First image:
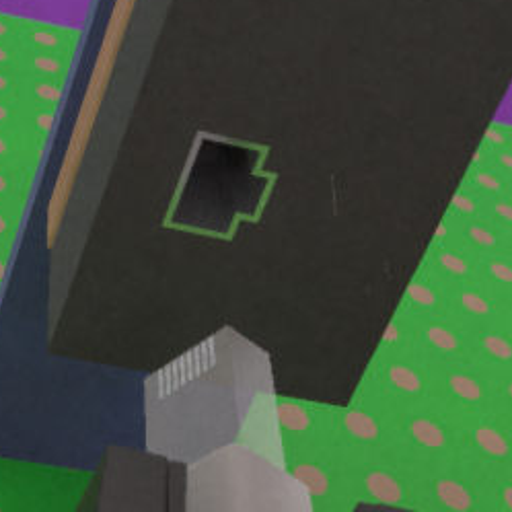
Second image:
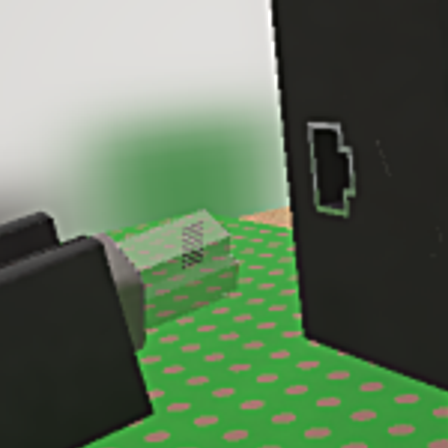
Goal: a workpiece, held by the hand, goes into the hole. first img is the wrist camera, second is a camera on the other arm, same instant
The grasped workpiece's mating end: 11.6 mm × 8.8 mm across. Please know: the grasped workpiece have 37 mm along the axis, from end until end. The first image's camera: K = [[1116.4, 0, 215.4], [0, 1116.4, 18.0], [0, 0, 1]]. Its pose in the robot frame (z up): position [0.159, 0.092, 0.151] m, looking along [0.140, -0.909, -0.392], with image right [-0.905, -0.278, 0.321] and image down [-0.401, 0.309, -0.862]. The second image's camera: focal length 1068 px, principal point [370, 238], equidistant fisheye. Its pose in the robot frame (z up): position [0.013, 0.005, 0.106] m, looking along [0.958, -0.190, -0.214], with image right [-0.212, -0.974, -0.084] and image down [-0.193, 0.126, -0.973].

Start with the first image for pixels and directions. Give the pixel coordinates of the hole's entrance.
[215, 186]
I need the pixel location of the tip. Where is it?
[206, 364]
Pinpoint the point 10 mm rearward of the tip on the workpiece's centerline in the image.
[213, 448]
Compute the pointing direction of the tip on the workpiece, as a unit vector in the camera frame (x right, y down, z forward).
[-0.08, -0.56, 0.82]
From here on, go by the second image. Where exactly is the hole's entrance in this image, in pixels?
[328, 168]
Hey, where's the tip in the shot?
[218, 252]
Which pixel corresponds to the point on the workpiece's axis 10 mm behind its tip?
[157, 277]
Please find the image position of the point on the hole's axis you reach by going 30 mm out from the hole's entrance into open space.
[145, 203]
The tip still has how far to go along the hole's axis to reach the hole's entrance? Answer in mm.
19.8 mm
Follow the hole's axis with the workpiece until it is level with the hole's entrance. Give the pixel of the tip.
[333, 226]
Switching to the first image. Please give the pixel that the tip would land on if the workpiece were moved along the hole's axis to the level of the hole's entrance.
[190, 246]
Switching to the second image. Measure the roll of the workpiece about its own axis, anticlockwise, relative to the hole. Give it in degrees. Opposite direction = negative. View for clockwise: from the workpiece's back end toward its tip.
-29
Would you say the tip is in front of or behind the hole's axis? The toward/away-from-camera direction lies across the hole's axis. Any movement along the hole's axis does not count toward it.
Behind
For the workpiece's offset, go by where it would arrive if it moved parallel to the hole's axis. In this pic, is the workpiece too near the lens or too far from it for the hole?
Too far
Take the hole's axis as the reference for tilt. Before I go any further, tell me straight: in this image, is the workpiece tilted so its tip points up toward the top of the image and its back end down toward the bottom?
Yes
